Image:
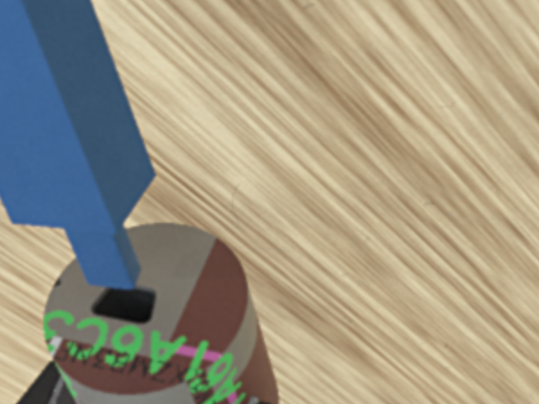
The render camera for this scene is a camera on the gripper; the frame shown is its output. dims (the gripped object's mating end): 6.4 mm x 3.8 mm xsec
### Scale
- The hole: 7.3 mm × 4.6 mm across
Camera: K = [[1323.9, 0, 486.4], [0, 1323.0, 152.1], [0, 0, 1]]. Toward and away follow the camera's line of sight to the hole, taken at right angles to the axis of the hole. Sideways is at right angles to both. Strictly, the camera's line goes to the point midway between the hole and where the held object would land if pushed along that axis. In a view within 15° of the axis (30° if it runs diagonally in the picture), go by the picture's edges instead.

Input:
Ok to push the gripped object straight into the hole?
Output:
No. Swing the gripped object's tail end 13 deg towards the camera, pivoting on its leading end. Then guide it straight in.
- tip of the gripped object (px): x=117, y=276
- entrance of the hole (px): x=126, y=302
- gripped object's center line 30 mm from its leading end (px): x=32, y=74
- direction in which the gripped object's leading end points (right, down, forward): [0.12, 0.77, 0.63]
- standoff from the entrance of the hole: 5.1 mm
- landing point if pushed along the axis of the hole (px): x=127, y=299
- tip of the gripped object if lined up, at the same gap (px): x=116, y=278
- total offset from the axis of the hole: 0.3 mm
